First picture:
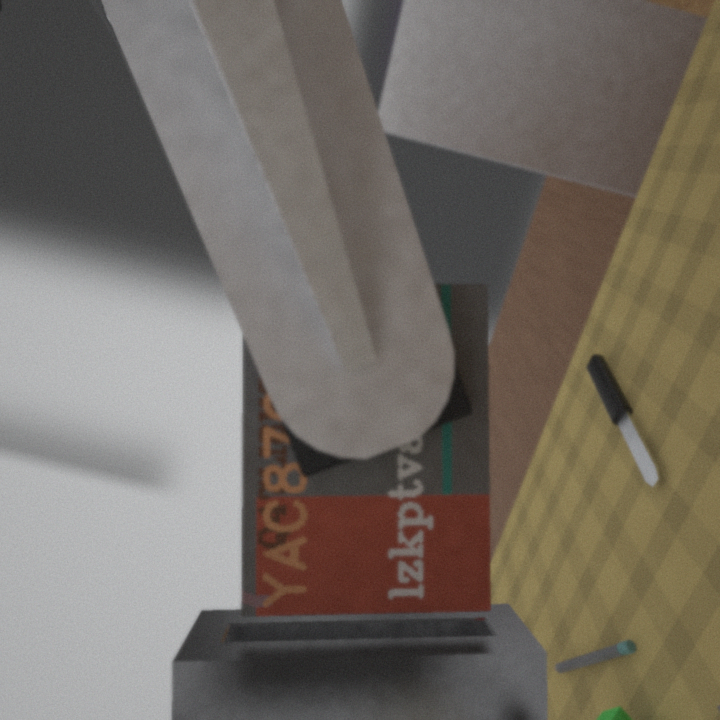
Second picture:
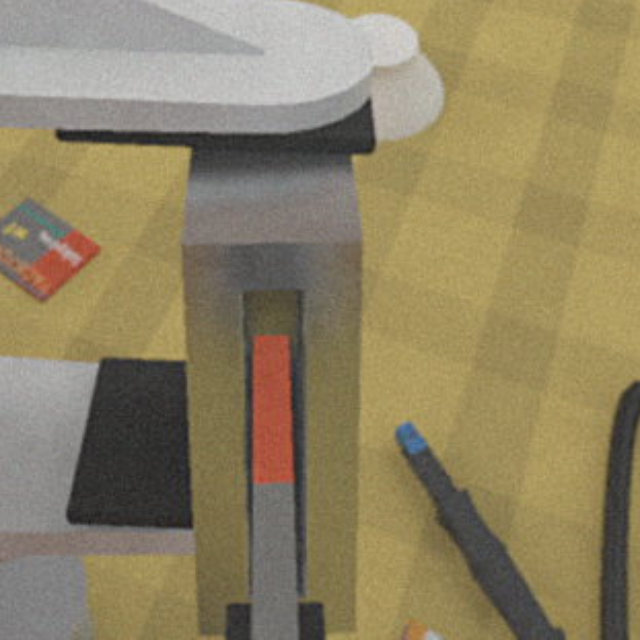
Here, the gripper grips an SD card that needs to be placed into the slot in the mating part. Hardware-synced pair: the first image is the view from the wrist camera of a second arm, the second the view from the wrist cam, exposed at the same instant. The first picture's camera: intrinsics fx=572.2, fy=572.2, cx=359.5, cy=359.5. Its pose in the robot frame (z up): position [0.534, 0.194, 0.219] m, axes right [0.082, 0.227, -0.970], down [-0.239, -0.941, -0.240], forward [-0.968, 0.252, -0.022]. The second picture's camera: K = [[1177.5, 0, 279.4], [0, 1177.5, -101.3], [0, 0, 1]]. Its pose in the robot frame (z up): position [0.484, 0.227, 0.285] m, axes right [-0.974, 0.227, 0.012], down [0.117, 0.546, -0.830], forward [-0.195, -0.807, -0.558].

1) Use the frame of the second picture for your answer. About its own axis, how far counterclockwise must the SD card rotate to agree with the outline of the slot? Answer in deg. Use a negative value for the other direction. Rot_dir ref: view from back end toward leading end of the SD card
0

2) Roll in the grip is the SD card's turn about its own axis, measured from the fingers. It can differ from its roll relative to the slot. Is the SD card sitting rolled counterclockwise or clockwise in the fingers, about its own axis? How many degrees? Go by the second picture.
0°

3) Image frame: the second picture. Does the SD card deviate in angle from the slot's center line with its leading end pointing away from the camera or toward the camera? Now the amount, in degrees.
0°

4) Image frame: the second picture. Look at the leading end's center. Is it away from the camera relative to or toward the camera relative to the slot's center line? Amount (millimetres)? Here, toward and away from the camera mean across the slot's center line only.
Away, 0.7 mm
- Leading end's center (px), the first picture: (366, 610)
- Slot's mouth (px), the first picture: (359, 629)
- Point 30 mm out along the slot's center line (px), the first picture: (359, 323)
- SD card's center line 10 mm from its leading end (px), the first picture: (366, 507)
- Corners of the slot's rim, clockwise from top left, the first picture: (230, 624), (484, 618), (494, 635), (222, 641)
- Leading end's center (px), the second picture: (272, 484)
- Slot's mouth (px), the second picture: (274, 452)
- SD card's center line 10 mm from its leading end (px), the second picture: (274, 626)
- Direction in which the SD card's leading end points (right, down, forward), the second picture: [-0.02, -0.34, 0.94]
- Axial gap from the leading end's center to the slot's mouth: 1.9 mm
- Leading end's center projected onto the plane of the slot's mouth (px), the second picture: (272, 461)
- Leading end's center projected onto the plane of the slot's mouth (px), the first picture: (366, 629)
